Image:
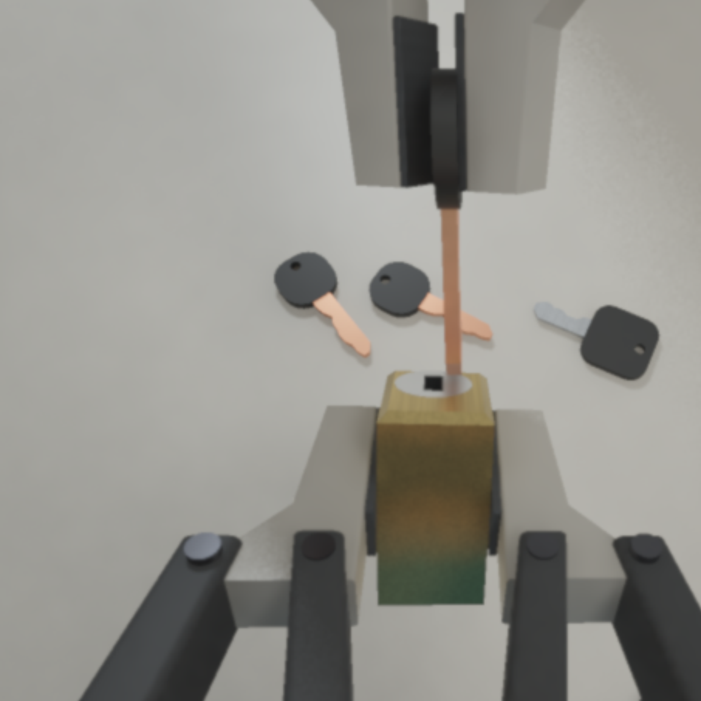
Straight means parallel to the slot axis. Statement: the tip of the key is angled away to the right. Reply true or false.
true
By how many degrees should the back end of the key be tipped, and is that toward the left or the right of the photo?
3°, toward the right.
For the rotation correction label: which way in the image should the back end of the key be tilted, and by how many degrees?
Right, 3°
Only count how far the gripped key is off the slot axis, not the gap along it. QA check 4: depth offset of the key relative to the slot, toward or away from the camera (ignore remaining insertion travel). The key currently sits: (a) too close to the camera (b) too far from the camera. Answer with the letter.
b
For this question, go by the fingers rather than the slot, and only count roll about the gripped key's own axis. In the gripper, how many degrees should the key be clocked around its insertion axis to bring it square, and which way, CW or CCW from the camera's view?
27° CW
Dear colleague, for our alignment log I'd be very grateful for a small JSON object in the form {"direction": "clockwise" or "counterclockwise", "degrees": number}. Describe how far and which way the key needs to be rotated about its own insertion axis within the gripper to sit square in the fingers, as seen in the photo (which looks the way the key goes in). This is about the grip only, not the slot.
{"direction": "clockwise", "degrees": 27}
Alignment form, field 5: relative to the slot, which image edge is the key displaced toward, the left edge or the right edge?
Right edge
